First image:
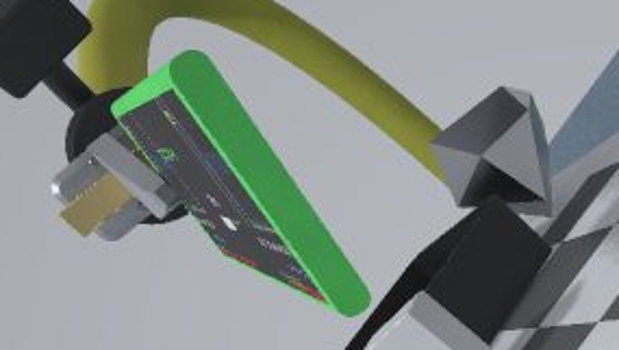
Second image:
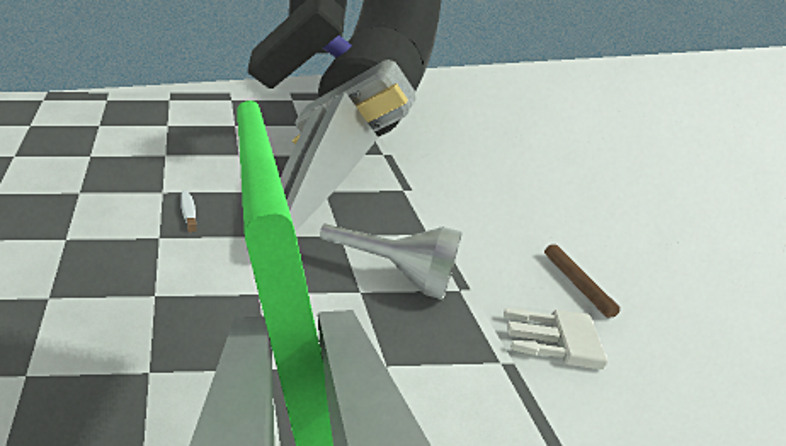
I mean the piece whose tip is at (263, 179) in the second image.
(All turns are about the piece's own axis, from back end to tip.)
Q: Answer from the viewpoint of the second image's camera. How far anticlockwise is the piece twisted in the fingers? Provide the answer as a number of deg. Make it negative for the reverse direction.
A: 8

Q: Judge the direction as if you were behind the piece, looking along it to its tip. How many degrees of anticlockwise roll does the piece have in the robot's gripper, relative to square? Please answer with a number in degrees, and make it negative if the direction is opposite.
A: 8

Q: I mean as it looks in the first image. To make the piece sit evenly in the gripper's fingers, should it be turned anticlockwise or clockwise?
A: anticlockwise

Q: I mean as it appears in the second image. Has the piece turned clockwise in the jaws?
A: no
